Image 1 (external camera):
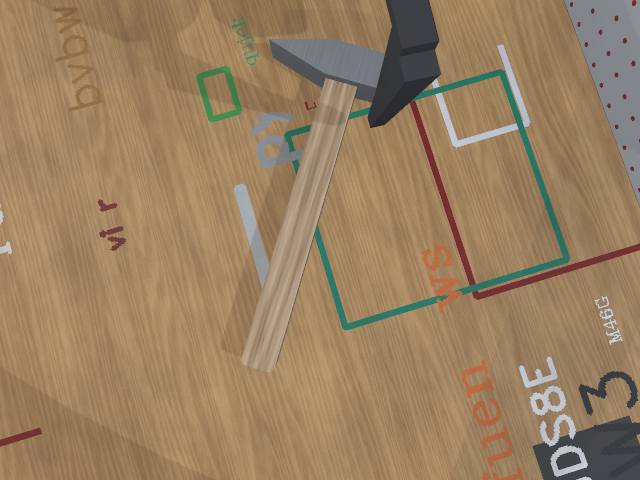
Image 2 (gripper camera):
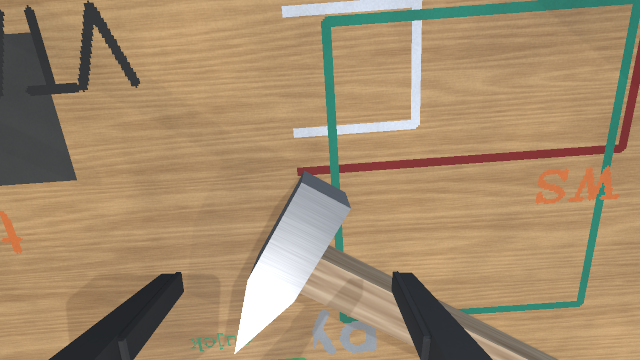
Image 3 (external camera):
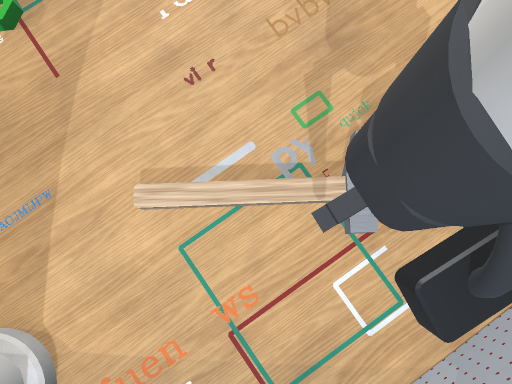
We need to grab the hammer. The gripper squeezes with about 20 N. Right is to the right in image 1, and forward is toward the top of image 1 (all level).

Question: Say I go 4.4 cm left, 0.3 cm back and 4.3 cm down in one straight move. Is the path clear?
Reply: No
